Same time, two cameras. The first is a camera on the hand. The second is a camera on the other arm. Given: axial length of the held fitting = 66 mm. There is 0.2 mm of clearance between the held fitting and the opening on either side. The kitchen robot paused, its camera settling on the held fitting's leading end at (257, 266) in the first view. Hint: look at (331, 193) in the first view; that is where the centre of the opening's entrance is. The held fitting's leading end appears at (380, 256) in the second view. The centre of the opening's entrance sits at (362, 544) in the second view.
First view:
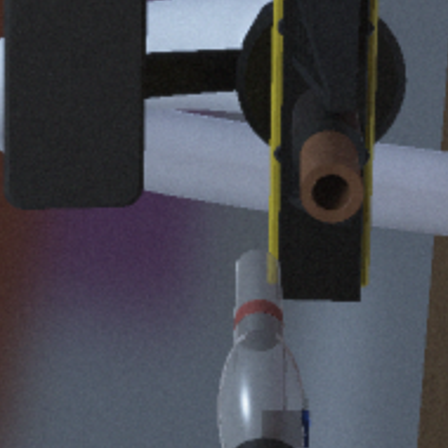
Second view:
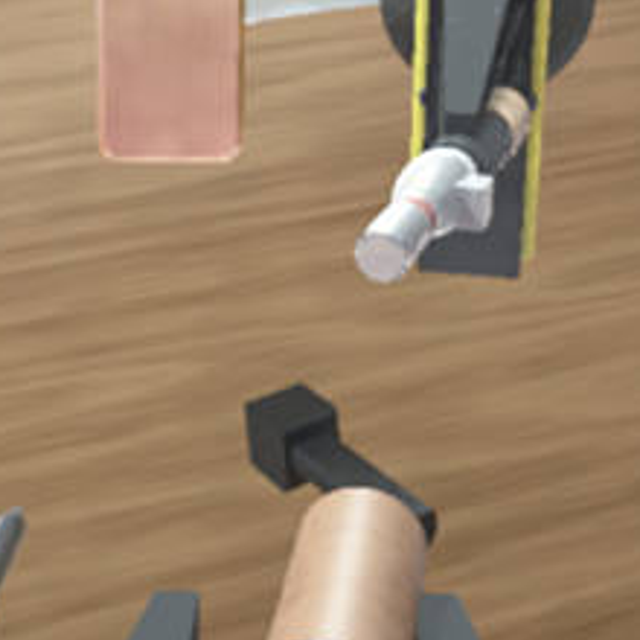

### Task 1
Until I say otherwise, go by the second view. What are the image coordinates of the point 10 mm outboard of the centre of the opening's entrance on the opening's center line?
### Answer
(376, 471)
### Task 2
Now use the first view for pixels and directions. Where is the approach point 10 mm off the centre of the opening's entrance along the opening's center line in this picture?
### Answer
(334, 218)
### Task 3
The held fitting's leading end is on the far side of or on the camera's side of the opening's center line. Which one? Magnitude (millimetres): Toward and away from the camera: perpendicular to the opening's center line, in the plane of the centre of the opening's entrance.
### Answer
Camera's side, 2.6 mm
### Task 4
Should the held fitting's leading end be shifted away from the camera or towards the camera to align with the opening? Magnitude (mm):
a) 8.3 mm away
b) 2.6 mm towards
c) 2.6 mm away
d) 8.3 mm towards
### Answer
c
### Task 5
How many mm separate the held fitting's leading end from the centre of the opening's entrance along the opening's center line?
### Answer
31.8 mm
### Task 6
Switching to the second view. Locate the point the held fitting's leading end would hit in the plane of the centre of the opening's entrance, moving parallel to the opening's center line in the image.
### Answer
(335, 422)
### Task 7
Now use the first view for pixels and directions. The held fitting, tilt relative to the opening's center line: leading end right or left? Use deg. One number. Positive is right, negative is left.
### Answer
-3
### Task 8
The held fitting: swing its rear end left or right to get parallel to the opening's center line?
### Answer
Left
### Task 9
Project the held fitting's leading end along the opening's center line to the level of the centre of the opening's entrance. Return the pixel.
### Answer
(265, 177)
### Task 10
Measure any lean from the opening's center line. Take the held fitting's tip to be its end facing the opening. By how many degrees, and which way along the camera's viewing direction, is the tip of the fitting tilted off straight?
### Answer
10° toward the camera
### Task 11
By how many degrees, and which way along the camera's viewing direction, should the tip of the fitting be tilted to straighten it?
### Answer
10° away from the camera
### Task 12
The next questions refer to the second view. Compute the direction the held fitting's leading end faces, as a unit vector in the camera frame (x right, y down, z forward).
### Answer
[-0.32, 0.19, -0.93]
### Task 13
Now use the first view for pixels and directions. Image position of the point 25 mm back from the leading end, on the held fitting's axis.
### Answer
(261, 411)
